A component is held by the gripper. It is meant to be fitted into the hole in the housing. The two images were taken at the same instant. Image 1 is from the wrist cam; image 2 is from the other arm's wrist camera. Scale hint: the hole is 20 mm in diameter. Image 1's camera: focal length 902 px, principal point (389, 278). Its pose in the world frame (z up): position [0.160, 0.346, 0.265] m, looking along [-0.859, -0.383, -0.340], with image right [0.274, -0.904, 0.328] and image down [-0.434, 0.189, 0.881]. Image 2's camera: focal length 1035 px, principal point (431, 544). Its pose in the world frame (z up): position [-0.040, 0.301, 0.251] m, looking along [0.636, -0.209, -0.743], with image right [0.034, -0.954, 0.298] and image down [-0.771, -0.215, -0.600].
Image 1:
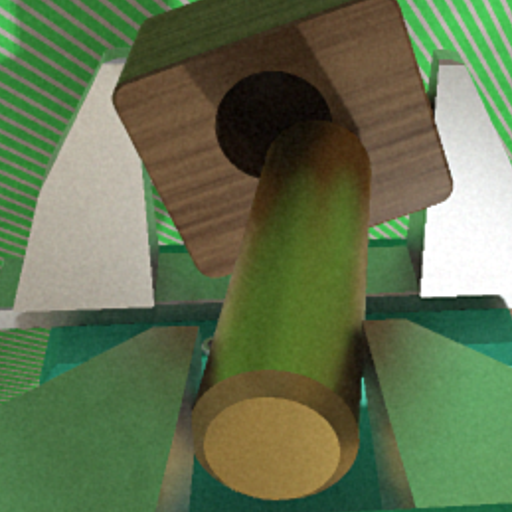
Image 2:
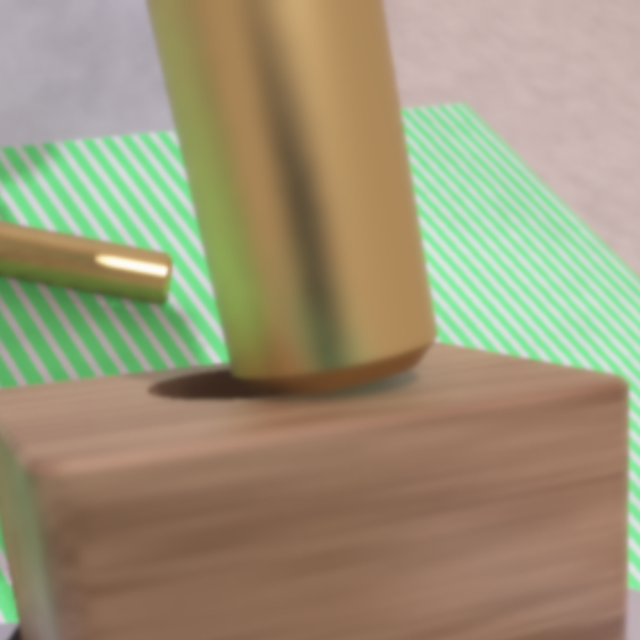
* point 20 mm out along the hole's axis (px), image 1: (275, 177)
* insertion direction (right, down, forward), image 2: [0.05, 0.95, 0.31]
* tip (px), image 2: (339, 374)
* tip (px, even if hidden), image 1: (318, 165)
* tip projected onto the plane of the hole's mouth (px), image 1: (318, 163)
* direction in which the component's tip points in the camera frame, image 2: [0.17, 0.93, 0.32]
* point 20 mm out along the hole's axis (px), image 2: (232, 153)

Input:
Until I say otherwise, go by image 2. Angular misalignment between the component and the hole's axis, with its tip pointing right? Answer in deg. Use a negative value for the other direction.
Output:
+7

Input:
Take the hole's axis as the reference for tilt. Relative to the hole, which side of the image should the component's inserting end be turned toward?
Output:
Left
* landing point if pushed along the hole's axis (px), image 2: (340, 386)

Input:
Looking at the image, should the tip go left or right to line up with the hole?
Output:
left

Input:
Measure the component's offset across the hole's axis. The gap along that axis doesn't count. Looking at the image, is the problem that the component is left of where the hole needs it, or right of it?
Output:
It's right of it.
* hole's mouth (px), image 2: (256, 380)
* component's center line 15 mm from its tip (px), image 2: (304, 198)

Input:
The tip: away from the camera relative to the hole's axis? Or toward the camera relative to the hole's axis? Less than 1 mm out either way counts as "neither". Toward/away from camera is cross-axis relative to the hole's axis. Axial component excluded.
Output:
toward

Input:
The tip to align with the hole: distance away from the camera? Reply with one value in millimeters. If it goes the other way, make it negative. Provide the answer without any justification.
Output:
+6.6
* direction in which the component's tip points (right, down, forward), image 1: [0.00, -0.52, 0.85]
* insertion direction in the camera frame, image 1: [-0.12, -0.52, 0.85]
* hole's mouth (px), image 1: (274, 127)
